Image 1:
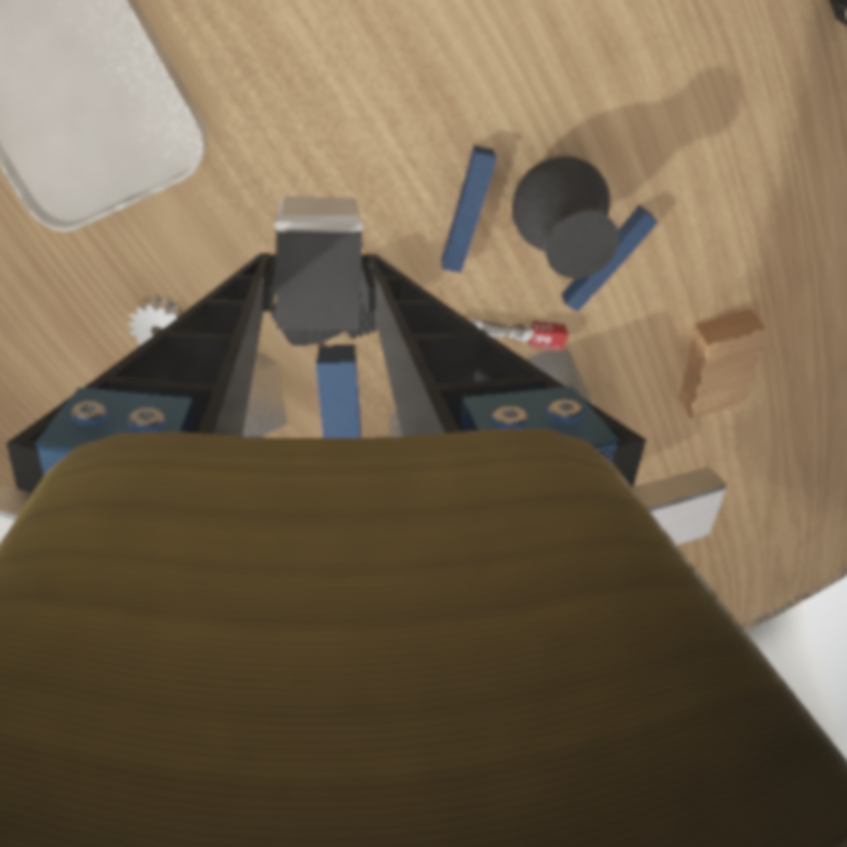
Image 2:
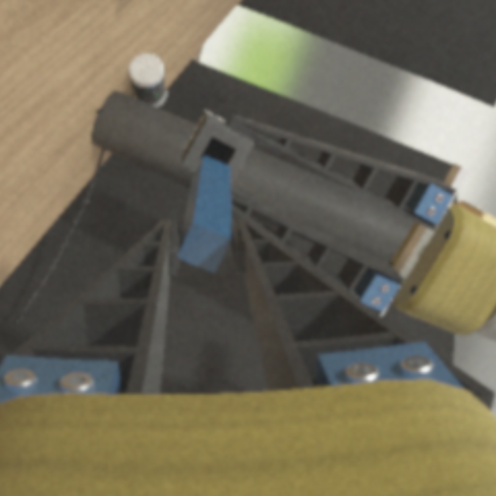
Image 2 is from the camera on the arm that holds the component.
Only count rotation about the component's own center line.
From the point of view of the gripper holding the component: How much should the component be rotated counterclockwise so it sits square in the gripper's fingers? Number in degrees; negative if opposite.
25
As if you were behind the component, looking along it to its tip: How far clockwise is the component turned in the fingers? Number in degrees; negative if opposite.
25
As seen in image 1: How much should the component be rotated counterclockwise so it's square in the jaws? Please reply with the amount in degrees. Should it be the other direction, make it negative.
-25
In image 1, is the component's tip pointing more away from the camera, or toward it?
Toward
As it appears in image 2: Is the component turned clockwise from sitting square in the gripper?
Yes
